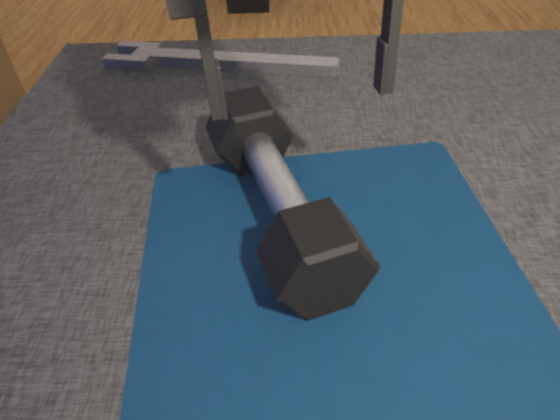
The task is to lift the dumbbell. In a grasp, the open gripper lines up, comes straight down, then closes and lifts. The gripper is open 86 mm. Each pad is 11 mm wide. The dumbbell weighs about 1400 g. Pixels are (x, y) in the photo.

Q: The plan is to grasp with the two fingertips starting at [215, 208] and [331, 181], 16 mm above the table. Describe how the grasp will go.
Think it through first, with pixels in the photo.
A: Way in: clear.
The fingers overlap it by 24 mm from their tips.
Width at the pads: 24 mm
Once gripped, the pads press on it head-on.
Weight: about 1400 g
Center of mass: [278, 185], 4 mm horizontally from the middle of where it's gripped
The pads can hold that.
Answer: It's held firmly, and lifts cleanly.
